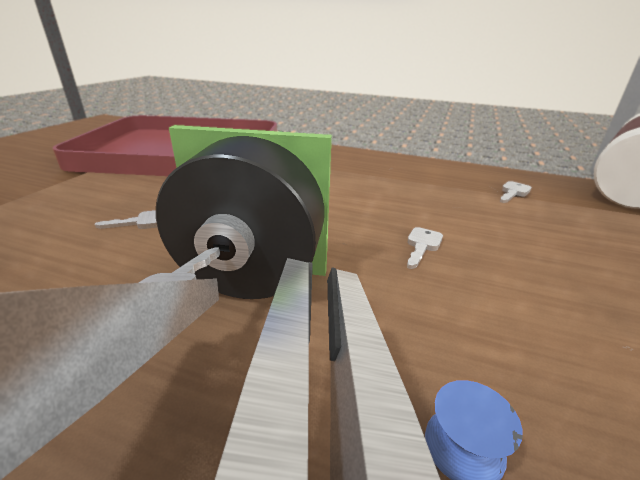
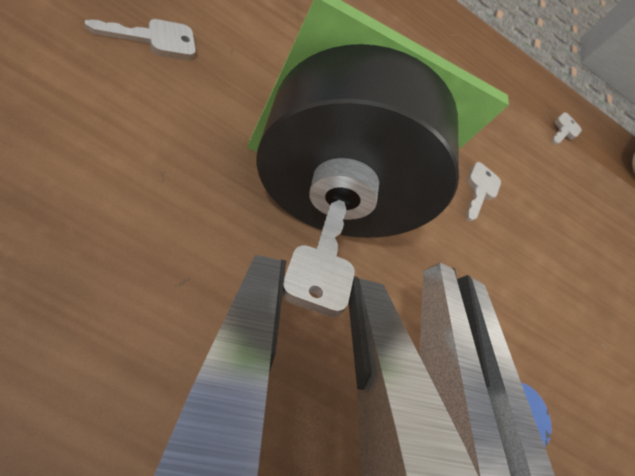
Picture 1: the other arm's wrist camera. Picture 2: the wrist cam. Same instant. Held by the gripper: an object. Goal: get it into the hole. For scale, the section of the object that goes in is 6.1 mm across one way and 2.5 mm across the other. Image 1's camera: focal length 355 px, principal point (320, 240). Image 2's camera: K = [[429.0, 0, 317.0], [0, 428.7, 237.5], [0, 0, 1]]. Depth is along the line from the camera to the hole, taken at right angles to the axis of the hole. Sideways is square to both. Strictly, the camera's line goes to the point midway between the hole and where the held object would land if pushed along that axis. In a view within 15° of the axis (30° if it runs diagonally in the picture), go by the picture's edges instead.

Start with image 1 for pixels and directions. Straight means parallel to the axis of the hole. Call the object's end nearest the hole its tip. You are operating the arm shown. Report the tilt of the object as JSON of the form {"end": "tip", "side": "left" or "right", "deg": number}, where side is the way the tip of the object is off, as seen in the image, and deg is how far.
{"end": "tip", "side": "right", "deg": 12}
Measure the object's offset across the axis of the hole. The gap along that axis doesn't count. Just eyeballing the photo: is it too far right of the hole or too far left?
It's too far left.
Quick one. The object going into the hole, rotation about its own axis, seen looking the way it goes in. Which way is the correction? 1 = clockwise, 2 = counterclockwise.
1
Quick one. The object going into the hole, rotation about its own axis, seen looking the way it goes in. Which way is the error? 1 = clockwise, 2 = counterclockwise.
2
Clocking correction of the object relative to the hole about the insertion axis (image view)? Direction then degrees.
CW 11 deg
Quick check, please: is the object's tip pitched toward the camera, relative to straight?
No
